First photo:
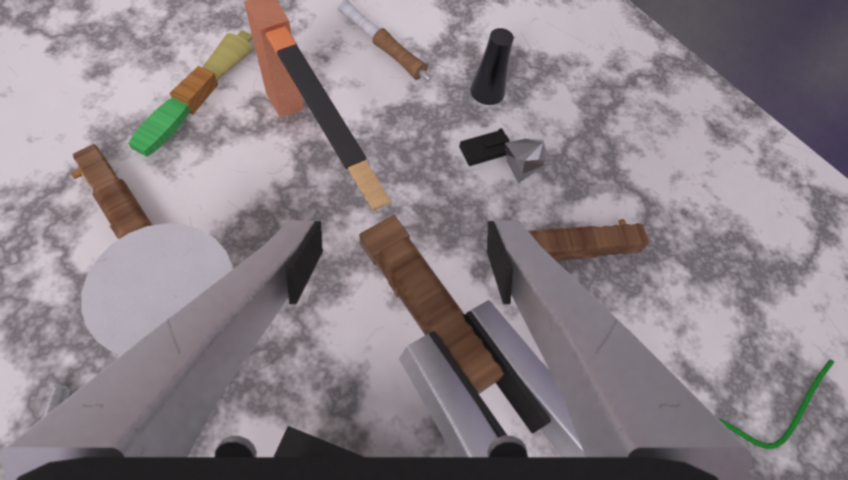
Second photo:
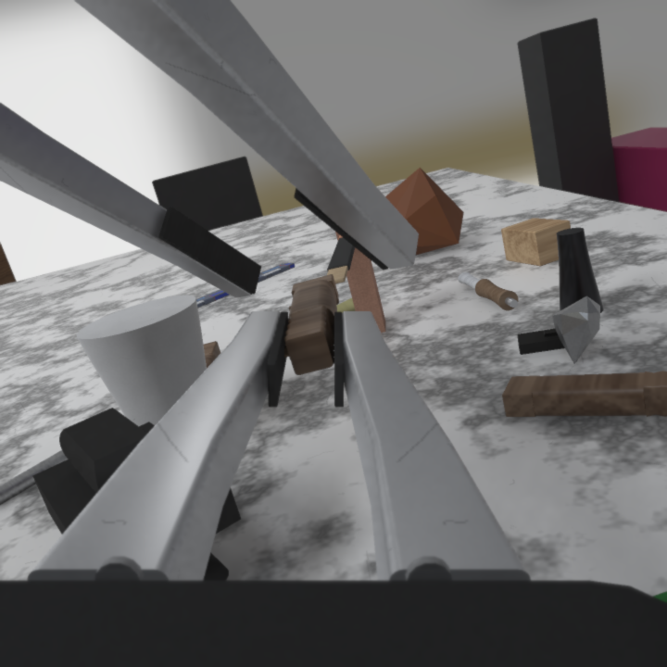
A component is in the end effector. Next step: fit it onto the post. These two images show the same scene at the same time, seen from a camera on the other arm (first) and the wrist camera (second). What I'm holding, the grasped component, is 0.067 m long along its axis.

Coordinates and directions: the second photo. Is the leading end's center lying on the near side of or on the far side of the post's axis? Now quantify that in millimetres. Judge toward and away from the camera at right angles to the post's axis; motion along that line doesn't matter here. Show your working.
The second photo: leading end at (315, 290), post at (334, 282)
The first photo: leading end at (376, 229), post at (382, 206)
Let g be the gap along the axis, d the offset away from the second photo's camera, and s the offset to the right in the second photo
s ≈ -5.3 mm
In the second photo it looks 4.8 mm out along the axis: 0.26 g + 0.96 d + 0.04 s = 4.8
In the first photo it looks 6.0 mm out along the axis: 0.9 g + 0.28 d + 0.33 s = 6.0
Solving: g = 7.6 mm, d = 3.2 mm
Answer: Far side, 3.2 mm
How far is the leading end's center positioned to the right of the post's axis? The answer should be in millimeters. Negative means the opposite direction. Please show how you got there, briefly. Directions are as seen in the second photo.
Leading end at (315, 290), post at (334, 282)
Gap along the axis ≈ 7.6 mm
Pushed straight on, it lands at (318, 285)
Its miss has a component of 14.4 px left
Scale that way ≈ 2.7 px/mm
Offset = 14.4 / 2.7 = 5.3 mm
Answer: -5.3
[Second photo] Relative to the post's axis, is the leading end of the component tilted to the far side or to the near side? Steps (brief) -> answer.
Leading end at (315, 290)
50 mm back along its center line: (311, 333)
If it were straight, that would be at (297, 335)
The difference has a component of 6.4 px to the near side
At about 3.26 px/mm, that's 6.4 / 3.26 = 2.0 mm
Its tail end leans asin(2.0 / 50) = 2° that way, so its leading end points to the far side
Answer: Far side
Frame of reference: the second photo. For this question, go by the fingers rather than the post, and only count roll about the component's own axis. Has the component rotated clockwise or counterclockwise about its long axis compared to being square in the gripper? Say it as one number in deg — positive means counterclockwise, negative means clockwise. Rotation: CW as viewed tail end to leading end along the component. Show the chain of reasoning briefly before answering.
Across its leading end, its midline runs from (296, 295) to (335, 285)
Square in the fingers, that would run from (295, 290) to (336, 290)
So it's rolled about 15° counterclockwise
Answer: 15
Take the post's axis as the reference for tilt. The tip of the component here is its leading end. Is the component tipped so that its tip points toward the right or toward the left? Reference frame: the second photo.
Its tip points toward the left.
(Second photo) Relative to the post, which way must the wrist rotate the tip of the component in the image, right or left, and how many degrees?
Right, 4 degrees
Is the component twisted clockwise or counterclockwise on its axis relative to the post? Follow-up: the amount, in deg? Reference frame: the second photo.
Counterclockwise, 1°
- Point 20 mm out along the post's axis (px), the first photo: (408, 249)
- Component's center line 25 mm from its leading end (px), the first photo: (415, 283)
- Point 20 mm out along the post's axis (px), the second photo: (329, 296)
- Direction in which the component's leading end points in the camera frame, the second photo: [0.00, -0.31, 0.95]
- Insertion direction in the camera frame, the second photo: [0.08, -0.32, 0.94]
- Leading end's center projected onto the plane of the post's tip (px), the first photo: (367, 212)
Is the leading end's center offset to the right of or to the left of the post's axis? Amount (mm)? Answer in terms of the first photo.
Left, 5.9 mm
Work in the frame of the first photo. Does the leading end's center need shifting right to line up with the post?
Yes
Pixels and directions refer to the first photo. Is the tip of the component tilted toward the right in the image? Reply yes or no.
no
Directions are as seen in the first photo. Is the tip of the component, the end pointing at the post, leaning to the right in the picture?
No
